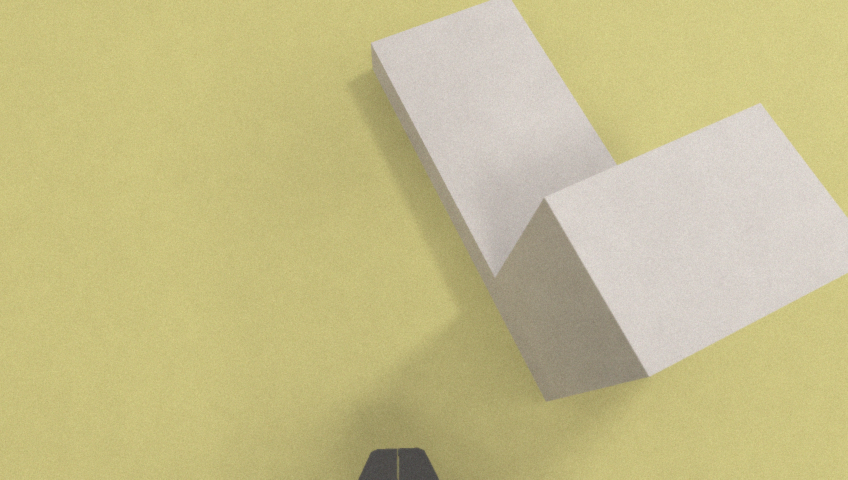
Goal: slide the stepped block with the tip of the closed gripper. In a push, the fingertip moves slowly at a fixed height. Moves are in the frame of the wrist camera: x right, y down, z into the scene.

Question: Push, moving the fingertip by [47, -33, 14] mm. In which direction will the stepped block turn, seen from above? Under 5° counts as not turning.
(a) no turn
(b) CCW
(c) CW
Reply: b
